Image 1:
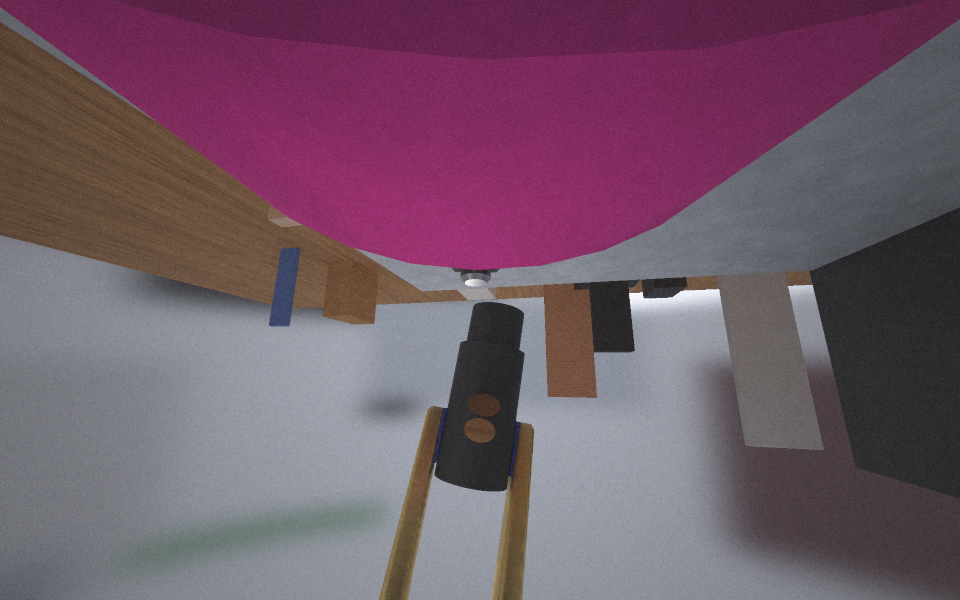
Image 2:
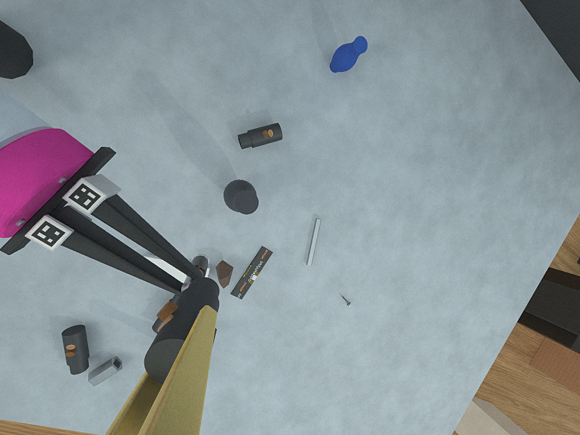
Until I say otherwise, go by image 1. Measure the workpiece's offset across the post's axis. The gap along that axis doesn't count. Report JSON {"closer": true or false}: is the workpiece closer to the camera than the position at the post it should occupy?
{"closer": false}

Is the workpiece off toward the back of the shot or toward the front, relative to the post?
Toward the back

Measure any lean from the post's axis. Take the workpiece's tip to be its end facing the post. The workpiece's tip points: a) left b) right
b

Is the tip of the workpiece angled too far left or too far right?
Too far right

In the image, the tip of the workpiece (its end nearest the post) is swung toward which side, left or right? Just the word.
right

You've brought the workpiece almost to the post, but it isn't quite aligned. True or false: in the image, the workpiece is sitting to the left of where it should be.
False

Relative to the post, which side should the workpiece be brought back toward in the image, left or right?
Left
